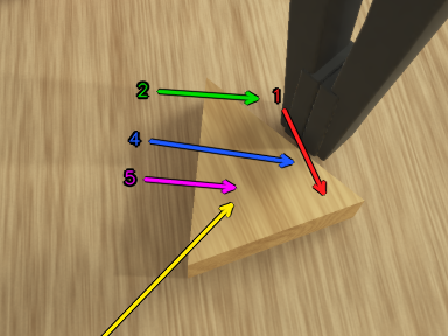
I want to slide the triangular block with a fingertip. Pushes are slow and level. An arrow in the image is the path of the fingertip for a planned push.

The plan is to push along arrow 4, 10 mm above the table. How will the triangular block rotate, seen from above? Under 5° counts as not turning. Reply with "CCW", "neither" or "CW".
CW
